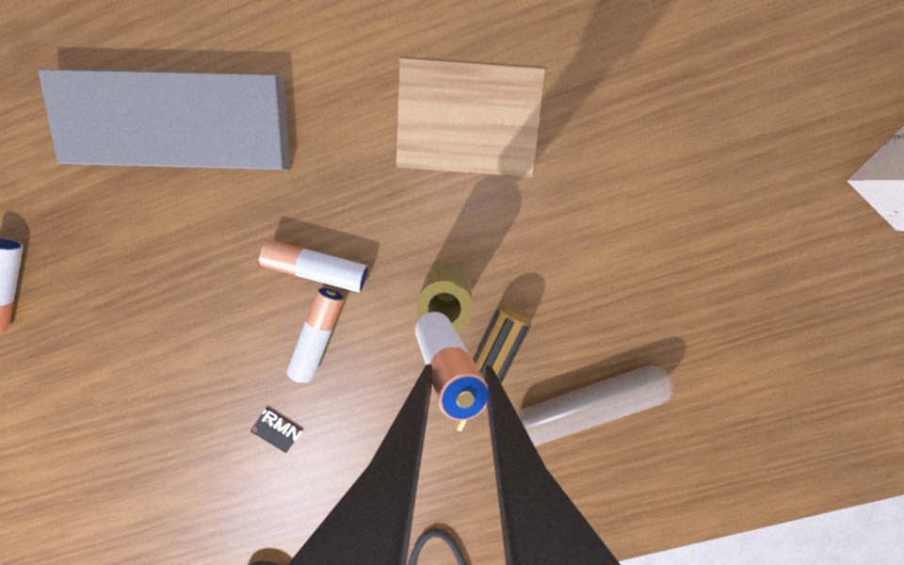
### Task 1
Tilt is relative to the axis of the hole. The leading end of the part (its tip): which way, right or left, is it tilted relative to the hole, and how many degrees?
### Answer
Left, 13.8°
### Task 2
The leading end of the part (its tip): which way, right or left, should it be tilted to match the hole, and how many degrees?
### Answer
Right, 13.8°
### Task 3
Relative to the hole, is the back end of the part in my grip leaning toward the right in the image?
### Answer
Yes
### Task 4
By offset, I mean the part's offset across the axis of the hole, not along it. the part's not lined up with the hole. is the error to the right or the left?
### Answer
to the left
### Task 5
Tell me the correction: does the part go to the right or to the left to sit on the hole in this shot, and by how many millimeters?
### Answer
To the right, 4.1 millimeters
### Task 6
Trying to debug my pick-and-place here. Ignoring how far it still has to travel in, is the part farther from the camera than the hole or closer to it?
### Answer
Farther
